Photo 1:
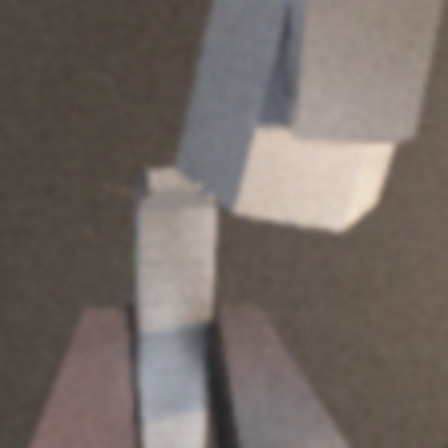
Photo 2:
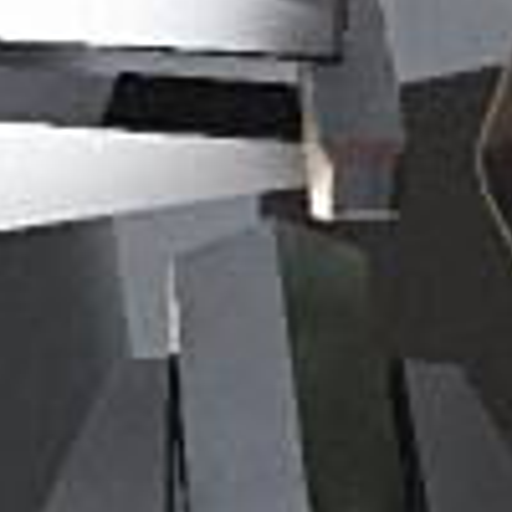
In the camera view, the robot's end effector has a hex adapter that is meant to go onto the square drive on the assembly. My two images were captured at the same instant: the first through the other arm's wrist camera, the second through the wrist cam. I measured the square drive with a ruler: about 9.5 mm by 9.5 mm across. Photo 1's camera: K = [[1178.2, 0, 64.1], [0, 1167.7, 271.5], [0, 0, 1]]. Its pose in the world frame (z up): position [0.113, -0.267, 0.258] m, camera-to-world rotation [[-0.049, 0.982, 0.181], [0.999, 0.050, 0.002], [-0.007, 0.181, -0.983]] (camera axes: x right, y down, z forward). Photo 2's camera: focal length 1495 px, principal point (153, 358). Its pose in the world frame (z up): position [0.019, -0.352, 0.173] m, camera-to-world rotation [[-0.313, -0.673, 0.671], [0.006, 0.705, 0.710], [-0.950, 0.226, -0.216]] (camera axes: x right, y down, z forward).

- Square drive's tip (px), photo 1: (174, 179)
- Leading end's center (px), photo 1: (275, 188)
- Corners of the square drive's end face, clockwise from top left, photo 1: (140, 166), (203, 165), (210, 192), (143, 193)
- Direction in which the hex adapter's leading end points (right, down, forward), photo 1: [-0.17, 0.88, 0.44]
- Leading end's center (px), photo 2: (265, 288)
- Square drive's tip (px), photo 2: (361, 189)
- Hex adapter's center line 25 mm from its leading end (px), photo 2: (287, 486)
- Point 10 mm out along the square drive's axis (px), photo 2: (370, 248)
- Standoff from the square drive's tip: 3.2 mm
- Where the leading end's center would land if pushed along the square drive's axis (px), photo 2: (264, 269)
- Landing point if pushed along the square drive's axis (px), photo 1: (273, 214)

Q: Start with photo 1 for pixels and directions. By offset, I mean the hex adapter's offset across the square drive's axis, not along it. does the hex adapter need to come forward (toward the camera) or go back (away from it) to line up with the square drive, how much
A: back, 8.3 mm

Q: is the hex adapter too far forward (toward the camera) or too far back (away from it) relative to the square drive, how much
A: too far forward, 8.3 mm

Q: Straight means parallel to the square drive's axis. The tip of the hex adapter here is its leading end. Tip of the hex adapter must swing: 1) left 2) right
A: 2

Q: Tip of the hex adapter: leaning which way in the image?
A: Left

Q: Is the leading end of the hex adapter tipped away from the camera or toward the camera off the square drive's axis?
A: Toward

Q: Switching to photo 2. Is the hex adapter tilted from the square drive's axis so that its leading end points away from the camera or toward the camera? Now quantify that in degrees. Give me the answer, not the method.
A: Toward, 11.1 degrees

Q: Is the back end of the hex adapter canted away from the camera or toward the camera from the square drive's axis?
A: Away
